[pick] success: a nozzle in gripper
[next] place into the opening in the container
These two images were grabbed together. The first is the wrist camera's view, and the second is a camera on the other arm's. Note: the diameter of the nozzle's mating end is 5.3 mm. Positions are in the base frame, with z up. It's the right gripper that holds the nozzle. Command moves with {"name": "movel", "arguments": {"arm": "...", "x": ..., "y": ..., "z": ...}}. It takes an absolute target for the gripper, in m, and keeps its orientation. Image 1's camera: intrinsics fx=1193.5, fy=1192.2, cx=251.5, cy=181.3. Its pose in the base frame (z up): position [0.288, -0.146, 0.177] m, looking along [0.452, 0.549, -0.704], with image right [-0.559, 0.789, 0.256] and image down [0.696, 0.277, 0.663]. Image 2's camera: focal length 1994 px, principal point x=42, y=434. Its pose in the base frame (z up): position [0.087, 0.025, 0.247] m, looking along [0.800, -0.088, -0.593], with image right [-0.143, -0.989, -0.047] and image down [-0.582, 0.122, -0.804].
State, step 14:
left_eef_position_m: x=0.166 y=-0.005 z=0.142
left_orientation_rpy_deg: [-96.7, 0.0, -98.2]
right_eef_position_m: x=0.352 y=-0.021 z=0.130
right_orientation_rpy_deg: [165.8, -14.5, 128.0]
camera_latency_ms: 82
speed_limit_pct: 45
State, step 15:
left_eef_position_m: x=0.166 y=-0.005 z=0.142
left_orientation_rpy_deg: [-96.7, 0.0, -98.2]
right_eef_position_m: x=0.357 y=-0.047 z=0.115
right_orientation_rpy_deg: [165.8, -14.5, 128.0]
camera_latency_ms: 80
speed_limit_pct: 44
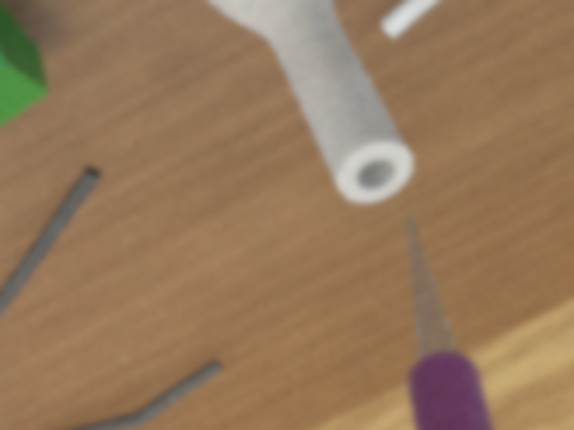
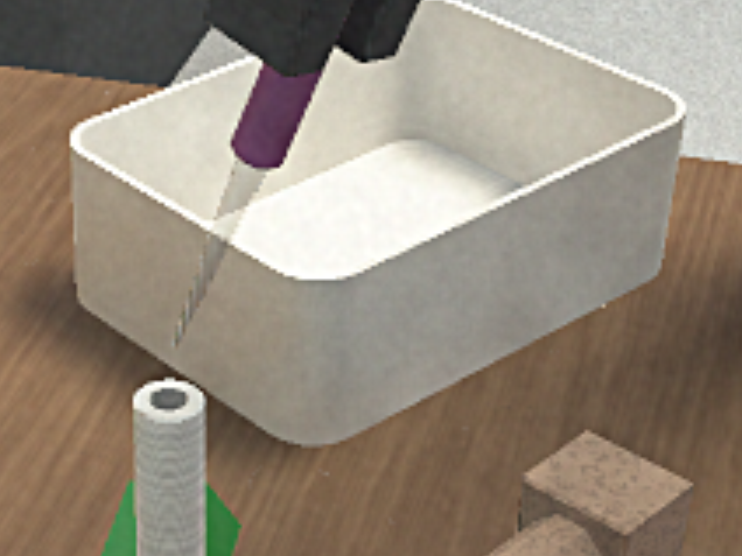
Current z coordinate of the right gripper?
0.115 m
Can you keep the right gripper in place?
{"name": "movel", "arguments": {"arm": "right", "x": 0.357, "y": -0.047, "z": 0.115}}
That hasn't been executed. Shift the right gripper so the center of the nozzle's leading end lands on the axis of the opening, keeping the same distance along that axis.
{"name": "movel", "arguments": {"arm": "right", "x": 0.359, "y": -0.046, "z": 0.115}}
